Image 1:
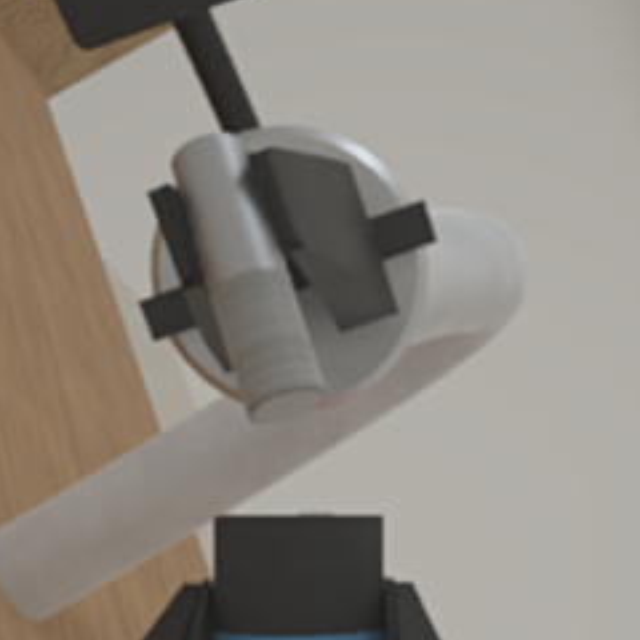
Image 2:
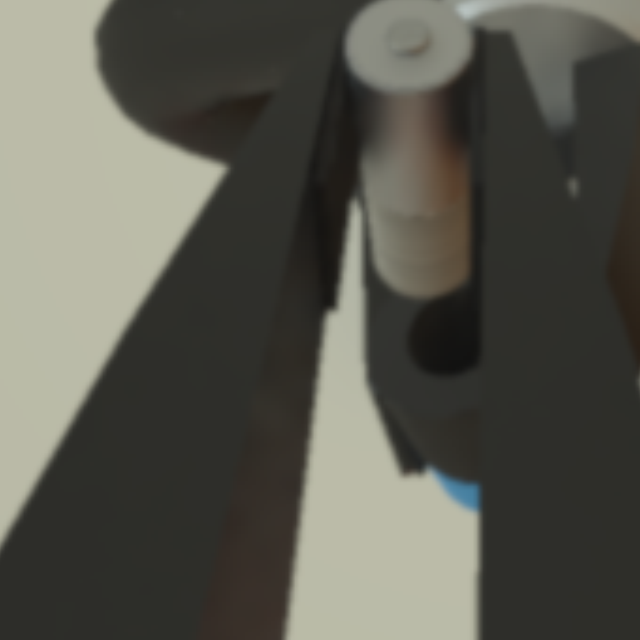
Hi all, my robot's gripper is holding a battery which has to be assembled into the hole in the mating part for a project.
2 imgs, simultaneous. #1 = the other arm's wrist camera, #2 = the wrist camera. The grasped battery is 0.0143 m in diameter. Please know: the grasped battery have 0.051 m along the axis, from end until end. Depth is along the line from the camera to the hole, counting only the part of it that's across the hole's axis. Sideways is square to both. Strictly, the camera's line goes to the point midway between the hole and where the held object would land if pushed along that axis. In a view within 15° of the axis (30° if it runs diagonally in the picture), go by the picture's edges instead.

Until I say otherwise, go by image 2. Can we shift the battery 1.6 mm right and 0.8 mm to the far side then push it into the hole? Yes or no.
No. That move goes the wrong way. Swing the battery's back end 11.6° left and 18.2° to the far side, pivoting on its tip. Shift the battery 1.6 mm left and 0.8 mm to the far side. Then guide it straight in.
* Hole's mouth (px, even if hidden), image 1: [299, 515]
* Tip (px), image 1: [288, 407]
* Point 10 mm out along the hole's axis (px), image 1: [298, 457]
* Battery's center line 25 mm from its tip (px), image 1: [247, 279]
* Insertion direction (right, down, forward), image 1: [0.01, 1.00, 0.03]
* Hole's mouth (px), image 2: [457, 329]
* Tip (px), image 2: [425, 252]
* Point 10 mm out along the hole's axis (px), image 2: [434, 290]
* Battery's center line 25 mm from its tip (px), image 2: [418, 158]
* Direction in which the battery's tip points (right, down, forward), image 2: [-0.04, 0.60, 0.80]
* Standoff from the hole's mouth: 18.6 mm
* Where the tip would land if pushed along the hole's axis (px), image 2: [468, 328]
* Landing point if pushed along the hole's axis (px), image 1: [289, 515]
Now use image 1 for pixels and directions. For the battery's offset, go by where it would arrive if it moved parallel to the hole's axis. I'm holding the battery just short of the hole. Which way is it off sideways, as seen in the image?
Left.
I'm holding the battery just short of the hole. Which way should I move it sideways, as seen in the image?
Right.
